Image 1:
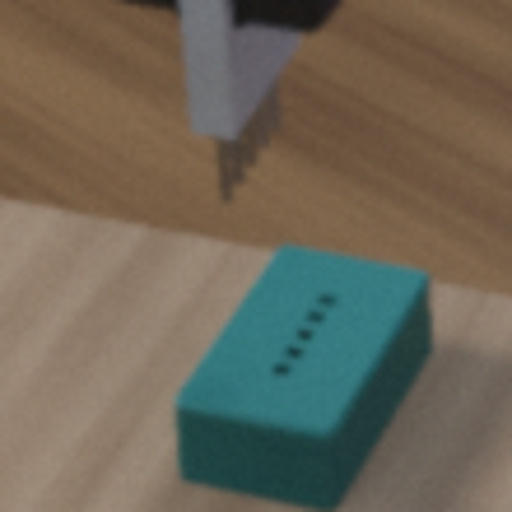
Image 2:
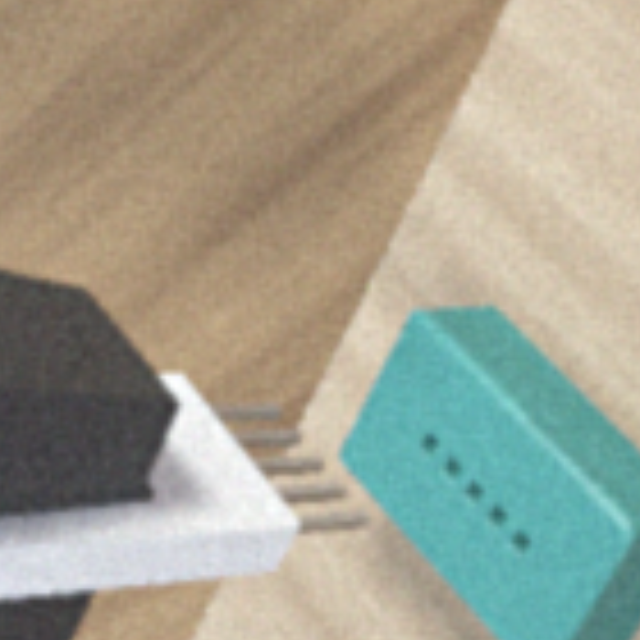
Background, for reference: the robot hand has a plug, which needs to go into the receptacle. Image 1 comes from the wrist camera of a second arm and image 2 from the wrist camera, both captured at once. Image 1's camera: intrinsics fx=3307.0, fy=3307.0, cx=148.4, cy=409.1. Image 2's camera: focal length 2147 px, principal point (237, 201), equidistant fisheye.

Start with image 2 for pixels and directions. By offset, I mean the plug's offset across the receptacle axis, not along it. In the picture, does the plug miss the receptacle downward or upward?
It misses upward in the picture.
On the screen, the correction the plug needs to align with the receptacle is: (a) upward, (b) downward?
(b) downward
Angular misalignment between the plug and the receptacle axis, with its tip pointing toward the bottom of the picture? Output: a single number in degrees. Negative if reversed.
2.0
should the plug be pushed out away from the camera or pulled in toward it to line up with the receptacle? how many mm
pushed out away from the camera, 2.5 mm
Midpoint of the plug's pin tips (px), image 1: (251, 163)
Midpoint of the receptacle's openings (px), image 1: (305, 333)
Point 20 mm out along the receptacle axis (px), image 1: (298, 123)
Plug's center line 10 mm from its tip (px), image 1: (244, 56)
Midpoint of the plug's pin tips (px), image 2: (320, 464)
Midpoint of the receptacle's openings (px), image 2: (472, 492)
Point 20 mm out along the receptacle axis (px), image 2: (245, 523)
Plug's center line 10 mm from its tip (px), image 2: (189, 472)
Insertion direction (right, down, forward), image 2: [0.76, 0.00, 0.65]
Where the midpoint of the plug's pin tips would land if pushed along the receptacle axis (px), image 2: (494, 444)
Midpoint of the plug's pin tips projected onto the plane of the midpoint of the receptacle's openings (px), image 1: (258, 327)
